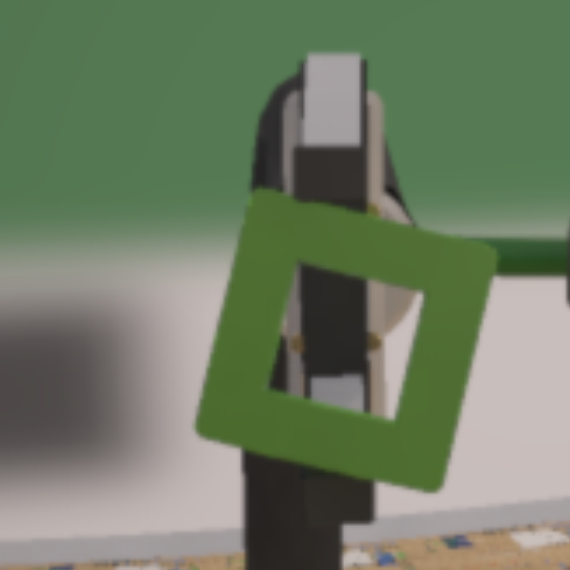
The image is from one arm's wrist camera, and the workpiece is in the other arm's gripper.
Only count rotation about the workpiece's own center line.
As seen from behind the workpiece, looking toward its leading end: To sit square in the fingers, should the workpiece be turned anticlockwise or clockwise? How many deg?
15° clockwise
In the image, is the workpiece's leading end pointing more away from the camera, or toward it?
Toward
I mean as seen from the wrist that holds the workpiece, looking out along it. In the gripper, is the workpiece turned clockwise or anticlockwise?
Anticlockwise
